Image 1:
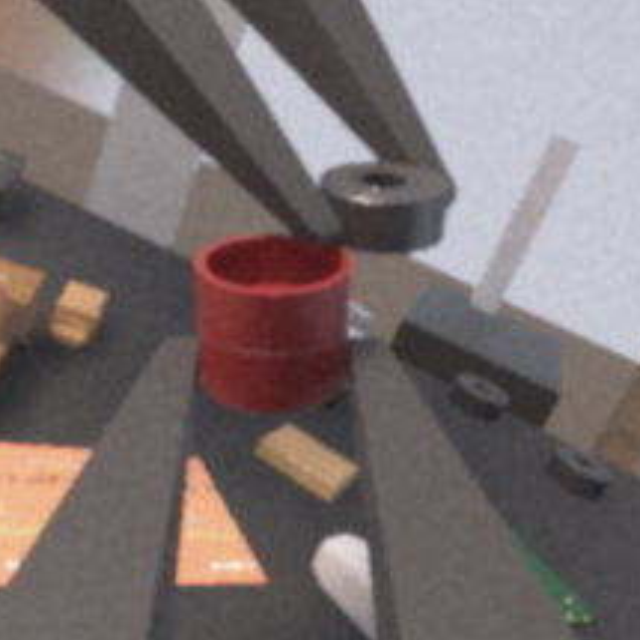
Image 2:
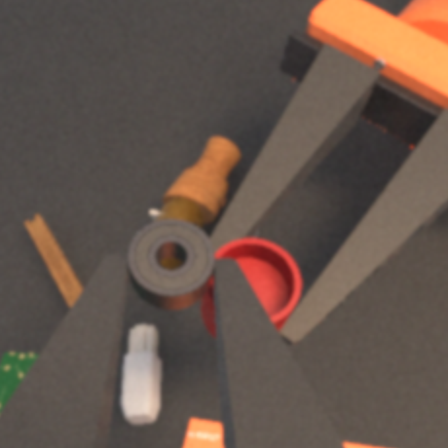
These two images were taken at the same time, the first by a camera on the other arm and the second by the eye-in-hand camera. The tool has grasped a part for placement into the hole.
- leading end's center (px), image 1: (379, 230)
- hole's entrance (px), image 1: (273, 261)
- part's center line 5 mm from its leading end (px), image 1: (381, 205)
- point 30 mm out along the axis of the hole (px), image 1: (273, 91)
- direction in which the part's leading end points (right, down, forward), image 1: [-0.02, 0.88, 0.48]
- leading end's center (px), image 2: (171, 271)
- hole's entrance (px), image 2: (253, 280)
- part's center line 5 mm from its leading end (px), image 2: (171, 263)
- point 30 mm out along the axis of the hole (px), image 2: (270, 229)
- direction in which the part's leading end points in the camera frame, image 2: [-0.01, 0.45, 0.90]
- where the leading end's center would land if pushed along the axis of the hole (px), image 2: (171, 273)
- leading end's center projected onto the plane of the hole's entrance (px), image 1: (379, 235)
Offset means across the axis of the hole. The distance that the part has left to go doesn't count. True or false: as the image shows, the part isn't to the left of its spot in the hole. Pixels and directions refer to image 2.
False
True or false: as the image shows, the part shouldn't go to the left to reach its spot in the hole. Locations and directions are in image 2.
True
